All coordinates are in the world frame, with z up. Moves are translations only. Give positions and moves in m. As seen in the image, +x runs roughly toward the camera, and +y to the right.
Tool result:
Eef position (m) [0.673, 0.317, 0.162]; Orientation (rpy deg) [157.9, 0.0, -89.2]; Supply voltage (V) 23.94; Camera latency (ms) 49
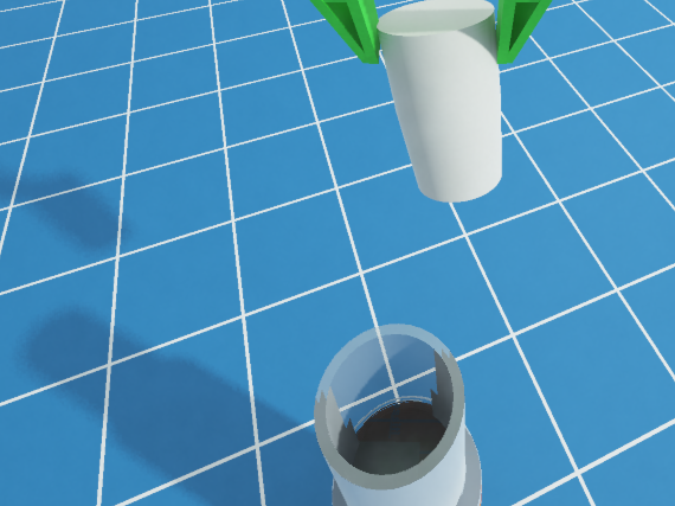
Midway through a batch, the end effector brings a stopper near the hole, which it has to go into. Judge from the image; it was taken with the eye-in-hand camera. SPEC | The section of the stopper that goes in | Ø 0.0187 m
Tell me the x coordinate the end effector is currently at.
0.673 m

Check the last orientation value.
[157.9, 0.0, -89.2]
